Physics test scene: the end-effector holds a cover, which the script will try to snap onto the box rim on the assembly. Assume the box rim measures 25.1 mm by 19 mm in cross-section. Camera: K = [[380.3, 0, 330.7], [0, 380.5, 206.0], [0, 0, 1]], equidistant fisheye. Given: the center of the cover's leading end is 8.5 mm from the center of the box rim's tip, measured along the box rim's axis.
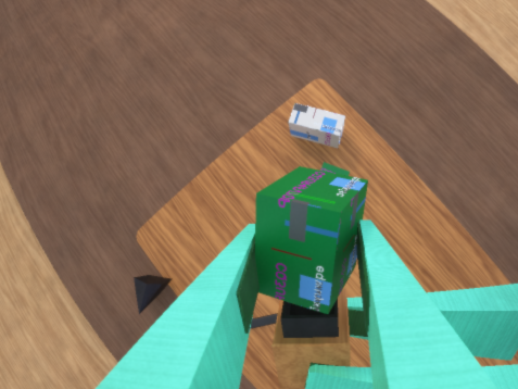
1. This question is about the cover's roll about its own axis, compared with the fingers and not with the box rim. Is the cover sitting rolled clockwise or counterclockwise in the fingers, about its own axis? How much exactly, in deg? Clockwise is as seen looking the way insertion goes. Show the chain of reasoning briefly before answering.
Across its leading end, its midline runs from (276, 269) to (343, 288)
Square in the fingers, that would run from (272, 275) to (344, 282)
So it's rolled about 19° clockwise
Answer: 19° clockwise
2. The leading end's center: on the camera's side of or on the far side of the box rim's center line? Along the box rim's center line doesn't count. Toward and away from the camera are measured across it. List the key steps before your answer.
Leading end at (308, 279), box rim at (310, 295)
Gap along the axis ≈ 8.5 mm
Pushed straight on, it lands at (310, 298)
Its miss has a component of 3.8 px towards the camera
Scale that way ≈ 1.72 px/mm
Offset = 3.8 / 1.72 = 2.2 mm
Answer: Camera's side
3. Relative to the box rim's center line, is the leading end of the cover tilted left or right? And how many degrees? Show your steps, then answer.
Leading end at (308, 279)
30 mm back along its center line: (316, 196)
If it were straight, that would be at (302, 197)
The difference has a component of 13.6 px right
At about 3.3 px/mm, that's 13.6 / 3.3 = 4.1 mm
Its back end leans asin(4.1 / 30) = 8° that way, so its leading end points left
Answer: 8° left
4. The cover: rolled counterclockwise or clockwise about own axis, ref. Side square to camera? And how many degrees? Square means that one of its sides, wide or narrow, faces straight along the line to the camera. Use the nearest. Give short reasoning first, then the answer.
Across its leading end, its midline runs from (276, 269) to (343, 288)
Square to the camera, that would run from (272, 275) to (344, 282)
So it's rolled about 19° clockwise
Answer: 19° clockwise
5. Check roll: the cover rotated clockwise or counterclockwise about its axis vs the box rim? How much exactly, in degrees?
19° clockwise
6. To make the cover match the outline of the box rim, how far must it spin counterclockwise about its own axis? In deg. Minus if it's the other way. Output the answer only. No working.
+19
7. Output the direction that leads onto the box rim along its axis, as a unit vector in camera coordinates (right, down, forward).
[0.04, 0.91, 0.41]
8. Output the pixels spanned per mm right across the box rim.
2.8
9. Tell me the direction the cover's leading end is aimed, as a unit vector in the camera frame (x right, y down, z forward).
[-0.10, 0.92, 0.38]
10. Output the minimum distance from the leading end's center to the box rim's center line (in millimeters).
2.2
